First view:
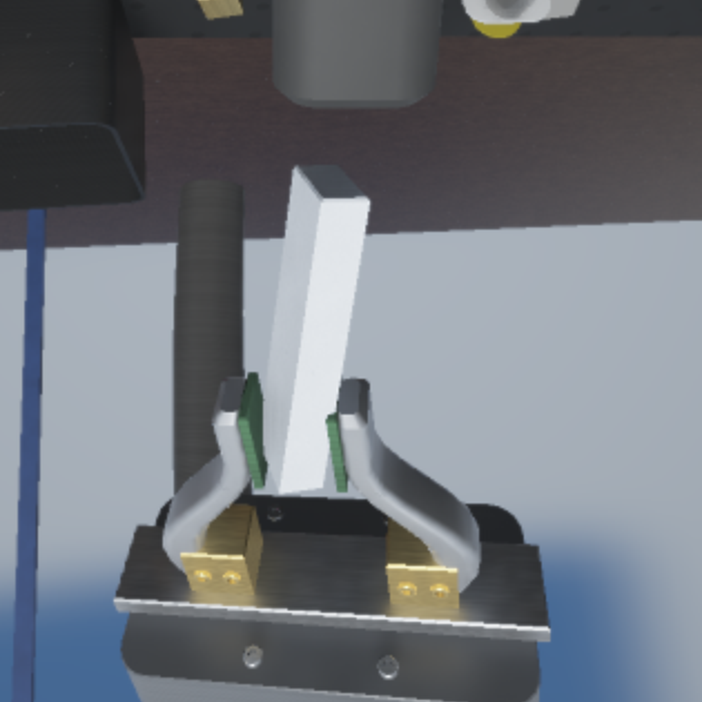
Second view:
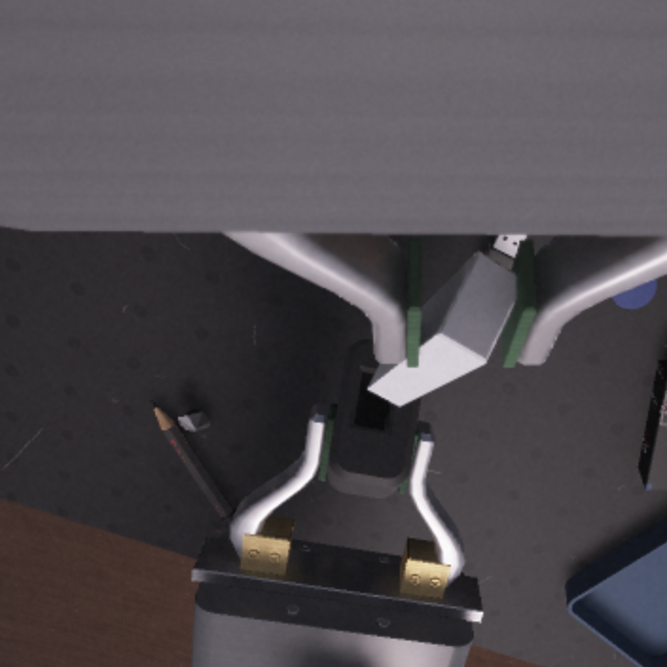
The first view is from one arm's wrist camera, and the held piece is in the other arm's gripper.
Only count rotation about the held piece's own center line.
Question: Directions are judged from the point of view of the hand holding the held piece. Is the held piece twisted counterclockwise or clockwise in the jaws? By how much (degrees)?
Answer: 26.6 deg clockwise
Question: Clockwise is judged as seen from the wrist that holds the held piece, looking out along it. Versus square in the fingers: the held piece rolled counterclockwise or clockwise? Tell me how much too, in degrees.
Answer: 26.6 deg clockwise
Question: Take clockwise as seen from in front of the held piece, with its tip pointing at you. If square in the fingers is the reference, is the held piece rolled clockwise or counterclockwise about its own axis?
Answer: counterclockwise
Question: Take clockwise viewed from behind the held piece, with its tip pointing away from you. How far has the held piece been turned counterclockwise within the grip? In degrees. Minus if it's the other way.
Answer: -26.6
